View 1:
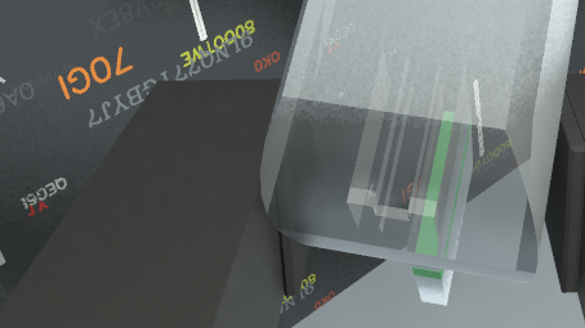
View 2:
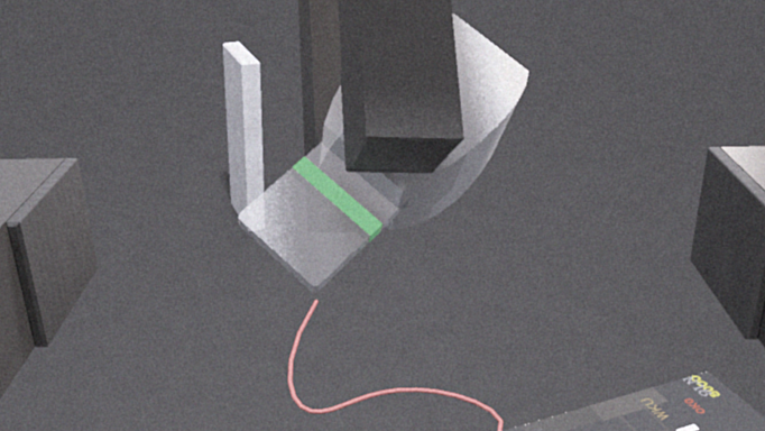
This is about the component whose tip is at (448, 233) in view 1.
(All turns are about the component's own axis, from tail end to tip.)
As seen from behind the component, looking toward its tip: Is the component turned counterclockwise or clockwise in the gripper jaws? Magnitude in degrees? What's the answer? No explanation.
12 degrees clockwise
